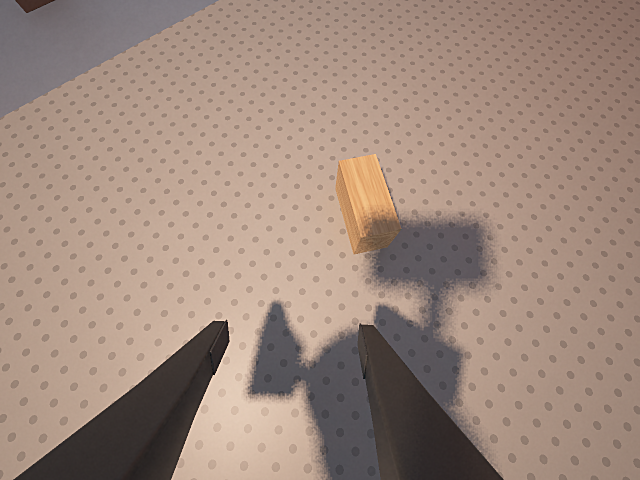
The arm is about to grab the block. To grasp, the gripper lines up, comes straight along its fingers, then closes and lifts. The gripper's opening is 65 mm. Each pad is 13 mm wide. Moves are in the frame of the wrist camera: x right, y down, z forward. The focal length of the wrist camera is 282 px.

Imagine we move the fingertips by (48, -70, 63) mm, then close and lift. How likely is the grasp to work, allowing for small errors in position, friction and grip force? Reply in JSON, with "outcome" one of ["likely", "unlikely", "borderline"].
{"outcome": "likely"}

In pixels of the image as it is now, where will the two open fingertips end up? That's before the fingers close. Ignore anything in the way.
(323, 206) and (412, 209)
